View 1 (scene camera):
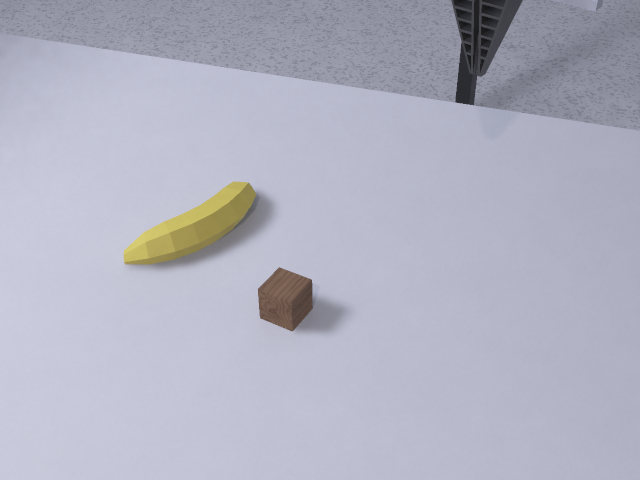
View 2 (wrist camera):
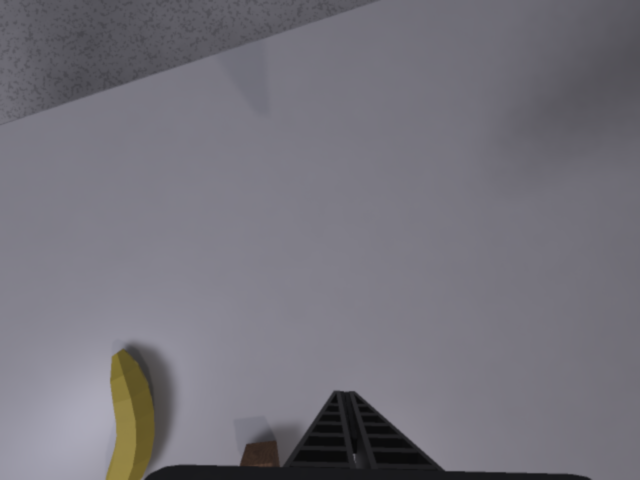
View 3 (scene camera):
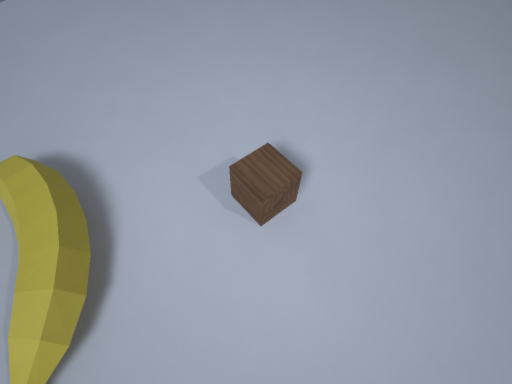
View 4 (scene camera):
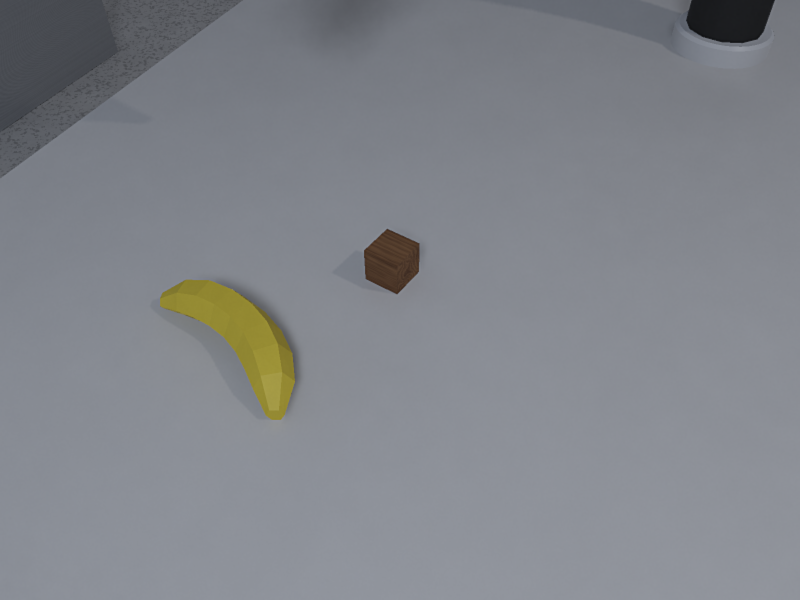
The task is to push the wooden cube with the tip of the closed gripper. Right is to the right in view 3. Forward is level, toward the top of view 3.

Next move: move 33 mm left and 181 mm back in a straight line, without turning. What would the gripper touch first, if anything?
Nothing
